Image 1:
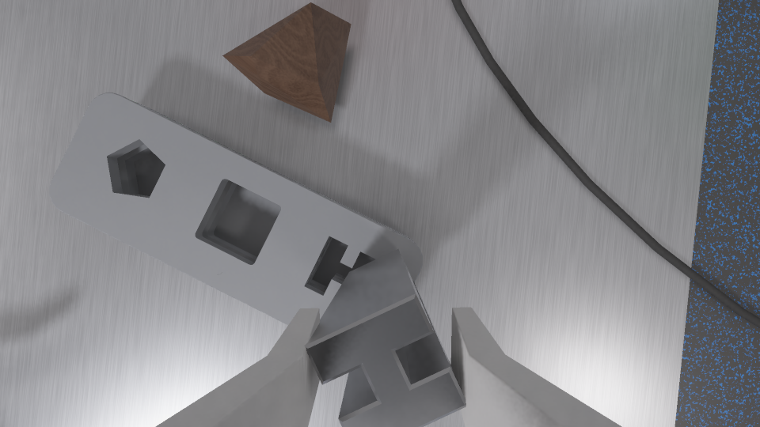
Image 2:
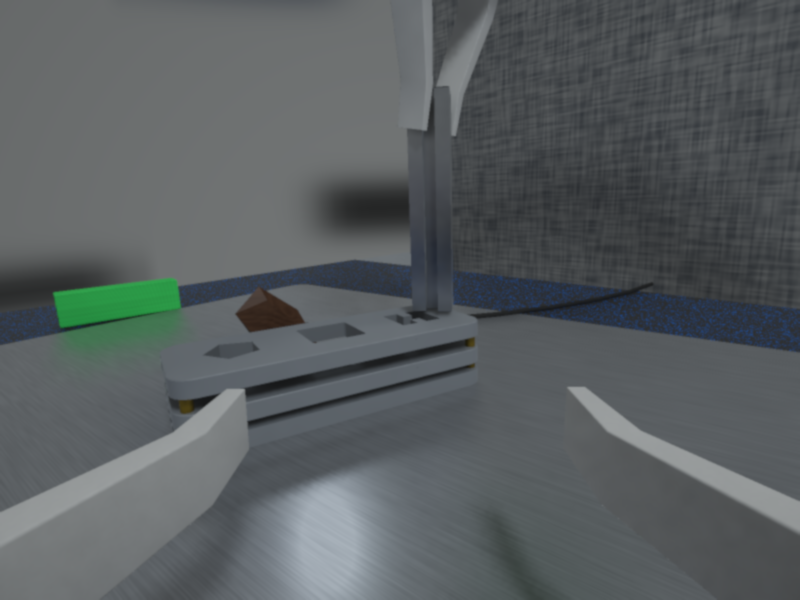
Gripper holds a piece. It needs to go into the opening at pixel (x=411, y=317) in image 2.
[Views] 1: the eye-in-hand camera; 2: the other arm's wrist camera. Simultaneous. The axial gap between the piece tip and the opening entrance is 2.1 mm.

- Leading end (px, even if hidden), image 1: (385, 284)
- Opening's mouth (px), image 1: (341, 273)
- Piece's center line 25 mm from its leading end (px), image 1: (385, 295)
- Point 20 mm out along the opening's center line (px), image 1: (337, 280)
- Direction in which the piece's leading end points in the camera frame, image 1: [0.01, 0.00, 1.00]
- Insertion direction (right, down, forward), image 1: [0.01, 0.00, 1.00]
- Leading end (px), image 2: (433, 307)
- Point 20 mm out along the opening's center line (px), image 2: (409, 280)
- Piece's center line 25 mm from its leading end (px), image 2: (432, 262)
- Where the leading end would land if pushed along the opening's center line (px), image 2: (433, 311)
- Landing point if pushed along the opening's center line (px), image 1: (385, 283)

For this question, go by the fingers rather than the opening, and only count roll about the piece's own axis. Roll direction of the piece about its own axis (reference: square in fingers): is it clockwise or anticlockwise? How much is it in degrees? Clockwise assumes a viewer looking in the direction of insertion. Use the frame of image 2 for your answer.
24.9 degrees anticlockwise

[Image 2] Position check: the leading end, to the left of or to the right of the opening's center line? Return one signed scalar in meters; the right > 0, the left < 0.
0.0122

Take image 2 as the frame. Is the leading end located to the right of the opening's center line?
Yes

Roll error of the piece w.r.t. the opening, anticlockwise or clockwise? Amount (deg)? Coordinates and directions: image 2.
38.2 degrees clockwise

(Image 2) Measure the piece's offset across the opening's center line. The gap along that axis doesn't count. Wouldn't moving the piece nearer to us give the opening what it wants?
Yes

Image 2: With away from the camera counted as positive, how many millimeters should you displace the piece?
-12.5 mm

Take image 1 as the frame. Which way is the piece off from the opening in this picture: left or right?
right

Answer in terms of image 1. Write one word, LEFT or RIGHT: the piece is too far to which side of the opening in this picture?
RIGHT
